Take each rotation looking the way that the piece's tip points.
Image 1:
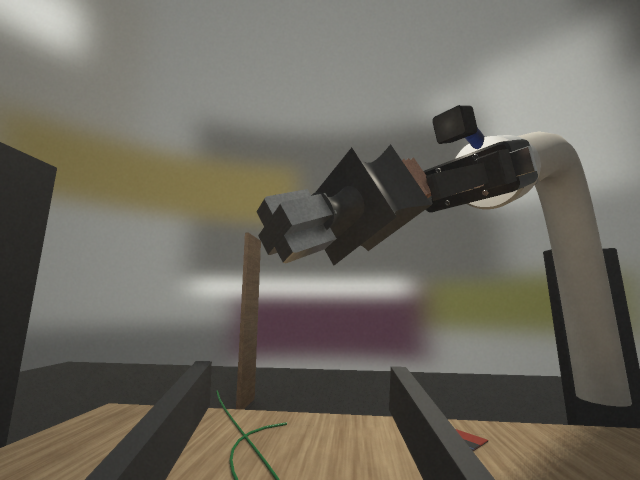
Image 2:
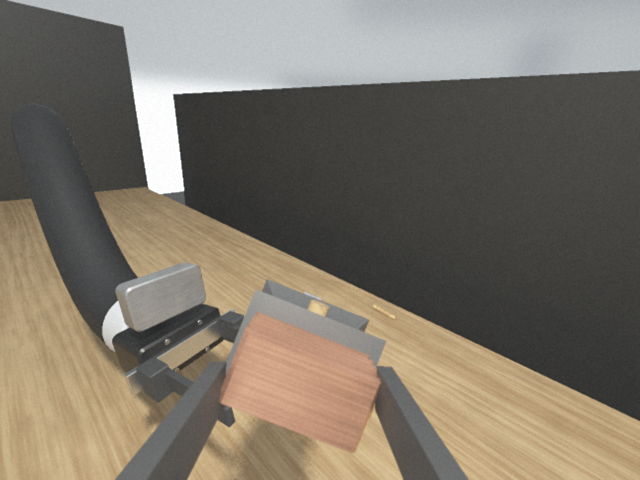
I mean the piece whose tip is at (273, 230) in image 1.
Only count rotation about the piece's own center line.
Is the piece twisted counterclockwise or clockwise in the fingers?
clockwise
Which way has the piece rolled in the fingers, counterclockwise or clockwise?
clockwise
